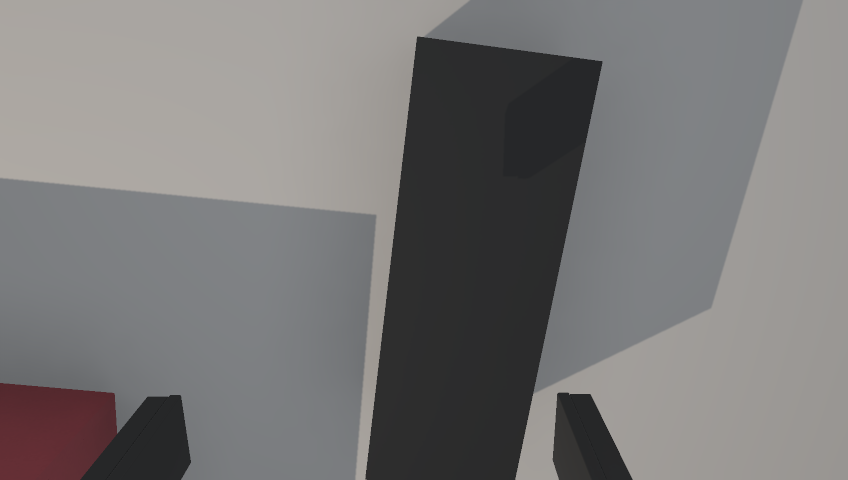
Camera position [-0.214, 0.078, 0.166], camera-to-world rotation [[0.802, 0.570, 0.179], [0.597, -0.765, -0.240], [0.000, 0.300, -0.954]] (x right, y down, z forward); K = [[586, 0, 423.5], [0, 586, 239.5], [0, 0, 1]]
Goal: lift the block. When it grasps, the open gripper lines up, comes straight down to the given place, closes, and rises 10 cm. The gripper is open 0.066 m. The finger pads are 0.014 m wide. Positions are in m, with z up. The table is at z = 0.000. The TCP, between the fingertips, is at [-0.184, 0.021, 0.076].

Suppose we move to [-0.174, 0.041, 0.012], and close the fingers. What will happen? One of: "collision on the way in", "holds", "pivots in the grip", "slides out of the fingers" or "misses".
holds
